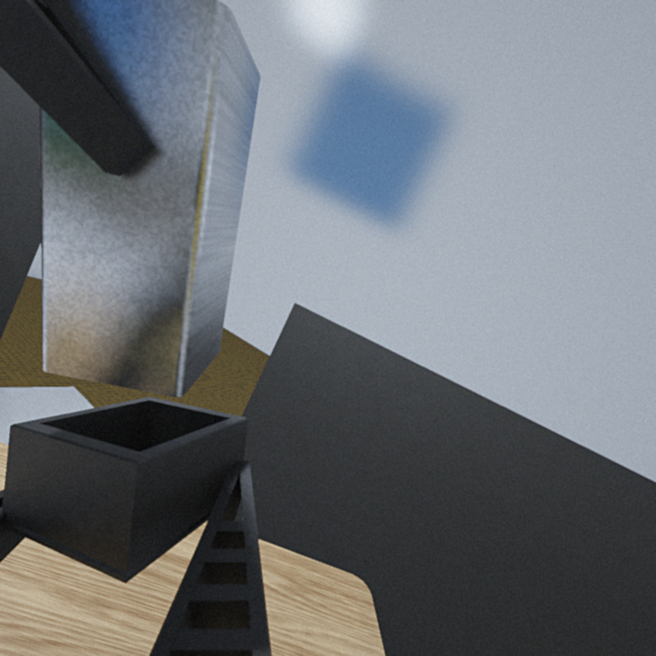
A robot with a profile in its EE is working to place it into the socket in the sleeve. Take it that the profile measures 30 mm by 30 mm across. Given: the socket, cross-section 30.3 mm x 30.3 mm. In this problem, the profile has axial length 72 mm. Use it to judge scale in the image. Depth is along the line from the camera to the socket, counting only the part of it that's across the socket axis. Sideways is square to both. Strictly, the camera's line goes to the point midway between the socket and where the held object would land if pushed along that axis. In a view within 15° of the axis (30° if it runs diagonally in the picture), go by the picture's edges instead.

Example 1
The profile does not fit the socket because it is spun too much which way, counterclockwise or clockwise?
counterclockwise
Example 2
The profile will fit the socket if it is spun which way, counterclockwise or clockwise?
clockwise
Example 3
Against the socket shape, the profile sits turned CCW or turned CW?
CCW
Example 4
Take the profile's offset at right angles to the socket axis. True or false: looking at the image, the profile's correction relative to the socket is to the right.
True
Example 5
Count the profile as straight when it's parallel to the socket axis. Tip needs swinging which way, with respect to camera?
Toward the camera.
